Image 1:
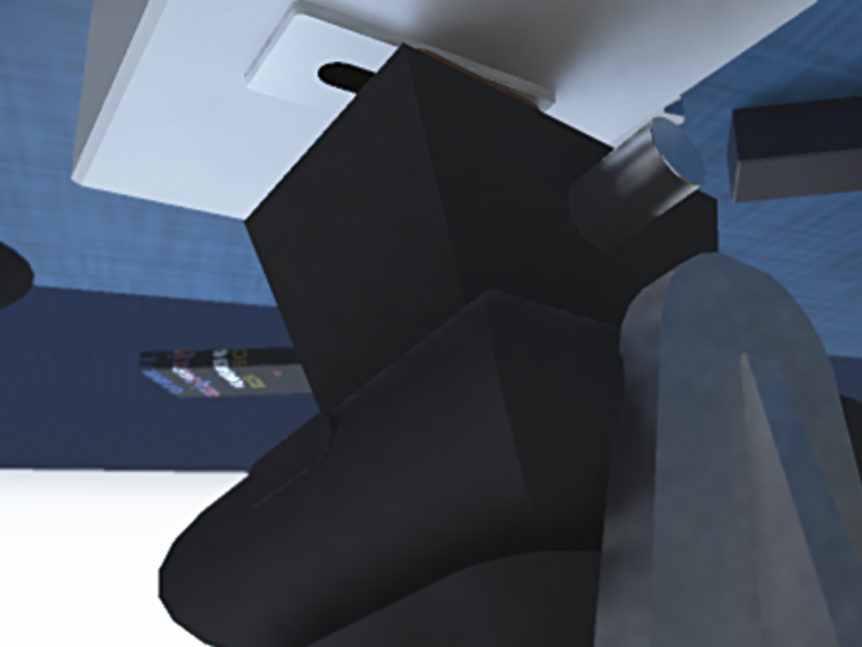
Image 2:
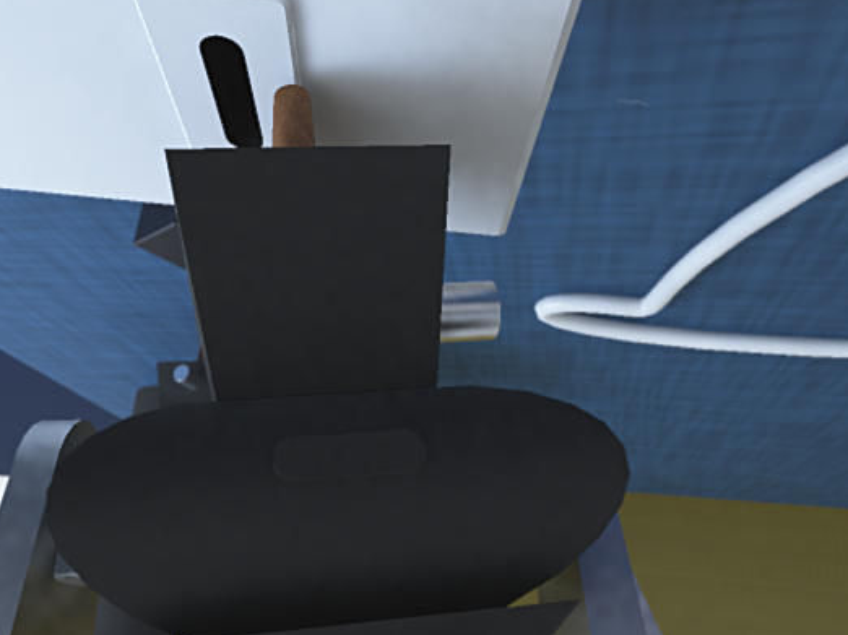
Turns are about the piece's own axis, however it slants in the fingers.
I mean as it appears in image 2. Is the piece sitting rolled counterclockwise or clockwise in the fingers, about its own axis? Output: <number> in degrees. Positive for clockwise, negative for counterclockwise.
+9
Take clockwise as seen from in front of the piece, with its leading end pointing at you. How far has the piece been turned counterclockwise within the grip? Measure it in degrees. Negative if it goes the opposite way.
+9
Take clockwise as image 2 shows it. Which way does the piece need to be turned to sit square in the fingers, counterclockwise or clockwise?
counterclockwise
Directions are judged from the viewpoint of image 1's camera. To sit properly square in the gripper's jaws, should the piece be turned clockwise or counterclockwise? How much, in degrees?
counterclockwise, 9 degrees
